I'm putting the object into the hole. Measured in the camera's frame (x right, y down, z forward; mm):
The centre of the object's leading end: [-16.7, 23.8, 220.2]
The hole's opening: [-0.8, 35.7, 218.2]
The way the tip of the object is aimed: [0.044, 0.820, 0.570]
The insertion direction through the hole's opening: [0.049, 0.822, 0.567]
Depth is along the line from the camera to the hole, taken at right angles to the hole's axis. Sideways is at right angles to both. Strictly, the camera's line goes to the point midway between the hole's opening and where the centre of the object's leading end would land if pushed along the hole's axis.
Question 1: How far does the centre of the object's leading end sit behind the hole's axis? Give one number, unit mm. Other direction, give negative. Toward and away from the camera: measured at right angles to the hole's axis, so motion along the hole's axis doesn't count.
10

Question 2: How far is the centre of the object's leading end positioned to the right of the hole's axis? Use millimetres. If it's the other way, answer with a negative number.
-14

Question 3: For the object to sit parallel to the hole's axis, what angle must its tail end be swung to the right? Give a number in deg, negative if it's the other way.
0
